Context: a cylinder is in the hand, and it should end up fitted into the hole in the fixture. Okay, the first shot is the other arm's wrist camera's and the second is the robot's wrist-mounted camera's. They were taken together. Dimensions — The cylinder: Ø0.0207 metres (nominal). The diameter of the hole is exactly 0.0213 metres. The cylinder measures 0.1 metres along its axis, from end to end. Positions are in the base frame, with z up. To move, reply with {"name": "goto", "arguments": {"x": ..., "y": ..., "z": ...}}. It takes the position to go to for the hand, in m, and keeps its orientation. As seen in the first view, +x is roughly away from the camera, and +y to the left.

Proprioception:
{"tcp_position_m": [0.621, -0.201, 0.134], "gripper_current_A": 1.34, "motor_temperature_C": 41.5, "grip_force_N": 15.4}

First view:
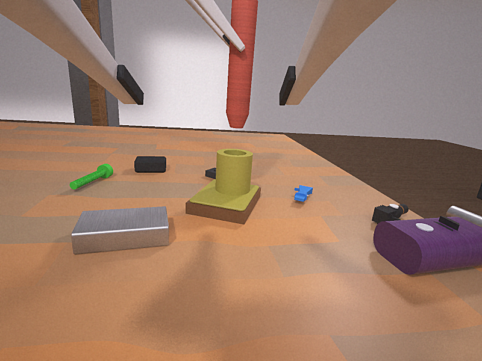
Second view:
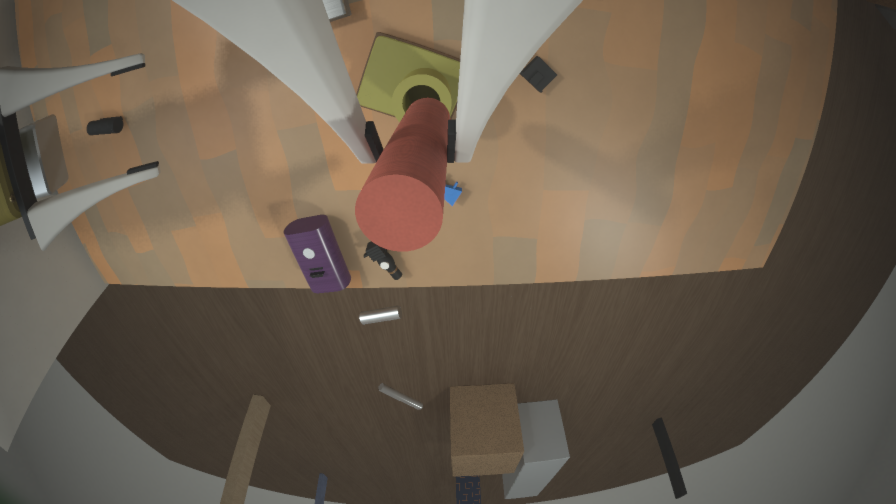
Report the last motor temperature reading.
41.5 C
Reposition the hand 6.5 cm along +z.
{"name": "goto", "arguments": {"x": 0.621, "y": -0.201, "z": 0.199}}
